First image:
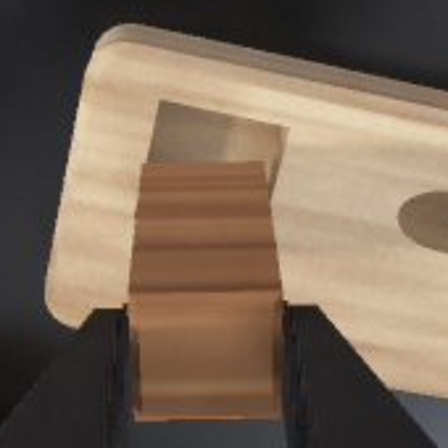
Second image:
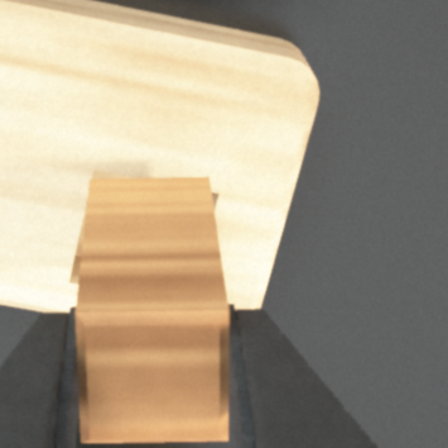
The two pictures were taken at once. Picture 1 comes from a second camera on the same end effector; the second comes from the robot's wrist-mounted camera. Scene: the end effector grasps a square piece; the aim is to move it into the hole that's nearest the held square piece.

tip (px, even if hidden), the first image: [203, 214]
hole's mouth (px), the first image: [210, 173]
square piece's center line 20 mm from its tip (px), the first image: [205, 286]
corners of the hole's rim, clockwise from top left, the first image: [159, 99], [290, 127], [259, 244], [133, 218]
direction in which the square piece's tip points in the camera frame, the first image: [0.01, -0.32, 0.95]
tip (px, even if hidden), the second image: [150, 229]
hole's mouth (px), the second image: [143, 238]
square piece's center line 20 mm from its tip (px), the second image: [151, 302]
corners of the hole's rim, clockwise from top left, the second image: [93, 169], [219, 193], [190, 305], [68, 283]
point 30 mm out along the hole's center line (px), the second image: [150, 356]
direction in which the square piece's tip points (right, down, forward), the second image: [0.01, -0.32, 0.95]
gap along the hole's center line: 4.8 mm
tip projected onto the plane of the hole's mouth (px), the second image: [149, 213]
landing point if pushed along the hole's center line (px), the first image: [204, 199]
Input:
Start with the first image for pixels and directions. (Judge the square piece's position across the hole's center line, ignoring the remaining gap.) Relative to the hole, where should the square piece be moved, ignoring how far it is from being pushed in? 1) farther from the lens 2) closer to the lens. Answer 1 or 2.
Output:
2
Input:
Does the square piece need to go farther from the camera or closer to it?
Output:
Closer to the camera, by 3.9 mm.
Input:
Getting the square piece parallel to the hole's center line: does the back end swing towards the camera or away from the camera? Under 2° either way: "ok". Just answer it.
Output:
ok
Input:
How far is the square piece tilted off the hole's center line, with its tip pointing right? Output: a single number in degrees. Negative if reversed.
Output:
-2
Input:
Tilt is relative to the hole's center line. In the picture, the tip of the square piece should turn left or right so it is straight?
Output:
right
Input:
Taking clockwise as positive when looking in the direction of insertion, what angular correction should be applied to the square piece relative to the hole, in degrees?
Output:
13°
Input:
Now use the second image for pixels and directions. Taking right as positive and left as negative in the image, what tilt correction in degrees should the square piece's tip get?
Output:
-2°
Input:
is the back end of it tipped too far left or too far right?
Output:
left
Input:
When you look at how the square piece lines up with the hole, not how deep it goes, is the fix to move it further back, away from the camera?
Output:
Yes
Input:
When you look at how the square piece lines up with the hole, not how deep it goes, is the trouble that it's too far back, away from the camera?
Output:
No
